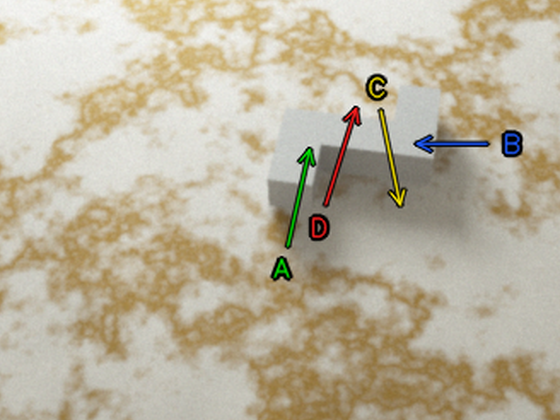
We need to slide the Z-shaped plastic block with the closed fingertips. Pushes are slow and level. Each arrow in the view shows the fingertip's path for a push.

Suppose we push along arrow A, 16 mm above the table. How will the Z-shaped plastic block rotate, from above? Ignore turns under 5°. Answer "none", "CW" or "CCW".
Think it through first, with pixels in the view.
The push goes from (287, 246) to (309, 149).
In the view, it goes mostly up.
The center of mass is at (357, 145). Projected to the push's height, it's at (357, 140).
The push's line passes left of the center of mass.
Pushing up, left of the center of mass, turns it clockwise.
Answer: CW
